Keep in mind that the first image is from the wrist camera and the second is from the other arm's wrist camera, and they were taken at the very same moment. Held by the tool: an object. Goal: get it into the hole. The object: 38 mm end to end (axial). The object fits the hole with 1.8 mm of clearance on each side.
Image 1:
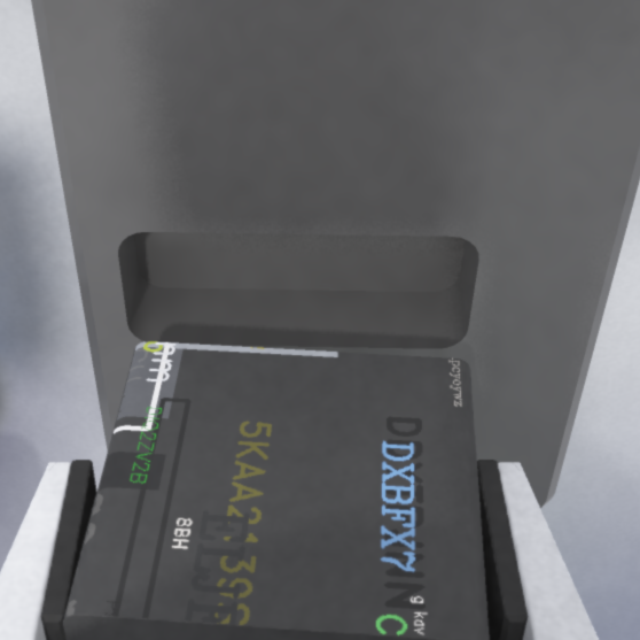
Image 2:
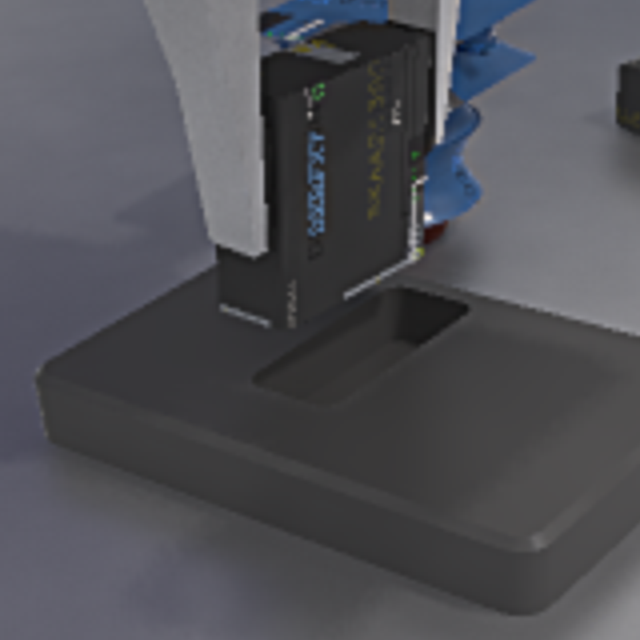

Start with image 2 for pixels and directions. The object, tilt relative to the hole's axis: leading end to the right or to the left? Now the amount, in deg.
left, 4°
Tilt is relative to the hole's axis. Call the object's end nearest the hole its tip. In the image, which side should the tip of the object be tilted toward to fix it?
Right
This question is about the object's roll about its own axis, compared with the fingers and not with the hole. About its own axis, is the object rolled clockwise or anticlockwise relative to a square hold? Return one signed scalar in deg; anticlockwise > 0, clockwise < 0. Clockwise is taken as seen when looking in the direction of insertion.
0
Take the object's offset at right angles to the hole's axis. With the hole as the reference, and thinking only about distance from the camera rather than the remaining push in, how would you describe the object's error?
Further from the camera than the target
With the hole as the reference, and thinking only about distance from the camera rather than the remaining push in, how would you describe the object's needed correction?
Closer to the camera
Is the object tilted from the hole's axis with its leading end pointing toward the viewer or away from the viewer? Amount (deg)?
toward, 1°
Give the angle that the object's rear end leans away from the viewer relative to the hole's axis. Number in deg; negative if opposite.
1
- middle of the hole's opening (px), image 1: (297, 293)
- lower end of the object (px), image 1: (300, 395)
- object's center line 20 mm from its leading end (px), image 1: (288, 524)
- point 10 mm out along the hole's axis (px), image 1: (296, 349)
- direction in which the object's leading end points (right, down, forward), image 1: [0.08, -0.65, 0.75]
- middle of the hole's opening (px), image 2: (363, 342)
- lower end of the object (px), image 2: (323, 280)
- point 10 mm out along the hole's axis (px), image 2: (360, 290)
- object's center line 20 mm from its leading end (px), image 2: (323, 167)
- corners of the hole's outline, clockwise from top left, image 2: (242, 381), (393, 283), (478, 306), (329, 409)
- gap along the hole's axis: 10 mm
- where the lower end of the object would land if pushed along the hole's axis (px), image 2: (327, 334)
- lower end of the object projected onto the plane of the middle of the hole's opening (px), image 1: (301, 336)
